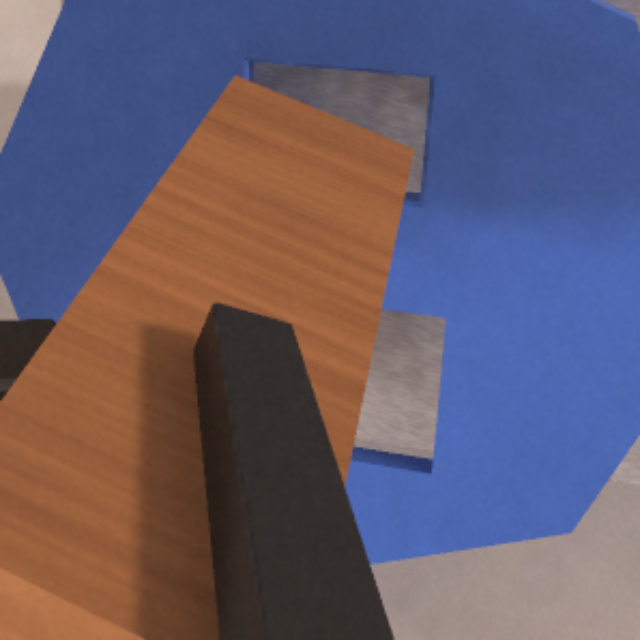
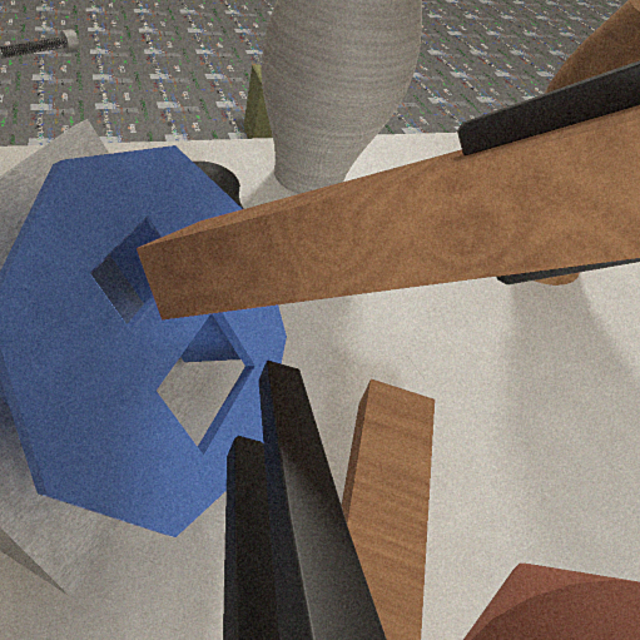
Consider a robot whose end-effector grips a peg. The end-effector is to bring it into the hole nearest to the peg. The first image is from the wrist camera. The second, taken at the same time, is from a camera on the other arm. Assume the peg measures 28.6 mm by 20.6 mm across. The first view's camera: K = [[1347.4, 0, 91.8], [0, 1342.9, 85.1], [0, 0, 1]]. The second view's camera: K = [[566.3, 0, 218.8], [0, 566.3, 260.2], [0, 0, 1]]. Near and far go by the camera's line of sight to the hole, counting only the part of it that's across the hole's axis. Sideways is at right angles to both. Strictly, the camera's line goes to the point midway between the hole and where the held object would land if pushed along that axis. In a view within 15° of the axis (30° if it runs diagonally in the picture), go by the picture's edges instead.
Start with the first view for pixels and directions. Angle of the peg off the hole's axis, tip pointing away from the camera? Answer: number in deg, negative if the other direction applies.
0

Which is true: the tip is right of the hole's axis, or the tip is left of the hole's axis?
left

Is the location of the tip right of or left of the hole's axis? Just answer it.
left

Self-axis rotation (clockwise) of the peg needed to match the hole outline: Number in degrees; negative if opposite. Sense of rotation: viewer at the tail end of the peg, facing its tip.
-18

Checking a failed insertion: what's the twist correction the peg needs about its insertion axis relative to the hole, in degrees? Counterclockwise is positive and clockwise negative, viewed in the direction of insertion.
18°

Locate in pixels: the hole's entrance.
(333, 132)

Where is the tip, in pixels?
(298, 170)

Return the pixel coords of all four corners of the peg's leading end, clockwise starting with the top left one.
(235, 74), (414, 149), (361, 264), (189, 190)

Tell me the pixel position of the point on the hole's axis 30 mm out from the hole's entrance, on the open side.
(306, 194)

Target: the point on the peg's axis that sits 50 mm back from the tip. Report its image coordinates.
(238, 307)

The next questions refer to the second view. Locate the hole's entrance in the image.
(140, 272)

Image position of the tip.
(182, 267)

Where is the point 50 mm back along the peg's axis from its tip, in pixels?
(338, 235)

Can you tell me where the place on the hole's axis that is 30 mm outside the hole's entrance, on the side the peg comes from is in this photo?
(211, 257)

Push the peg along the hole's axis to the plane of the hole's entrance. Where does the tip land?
(135, 276)

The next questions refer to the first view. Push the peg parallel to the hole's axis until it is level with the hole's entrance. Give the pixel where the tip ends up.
(317, 130)
